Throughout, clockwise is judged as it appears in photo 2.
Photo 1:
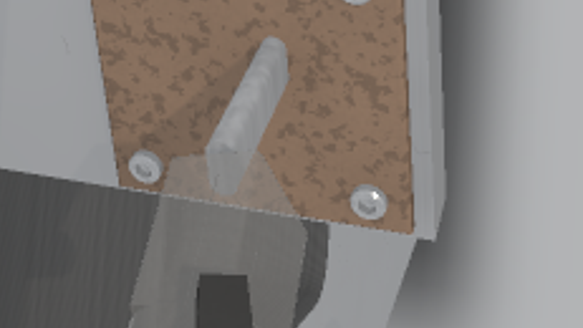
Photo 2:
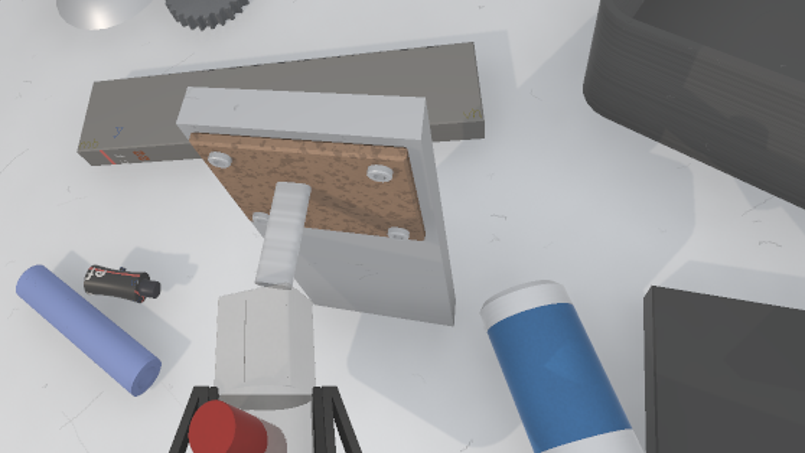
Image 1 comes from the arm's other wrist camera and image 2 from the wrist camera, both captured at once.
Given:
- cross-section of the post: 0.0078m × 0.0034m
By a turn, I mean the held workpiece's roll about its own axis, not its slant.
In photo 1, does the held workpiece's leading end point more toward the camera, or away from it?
Away

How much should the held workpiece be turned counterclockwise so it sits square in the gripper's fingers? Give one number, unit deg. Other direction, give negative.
-28
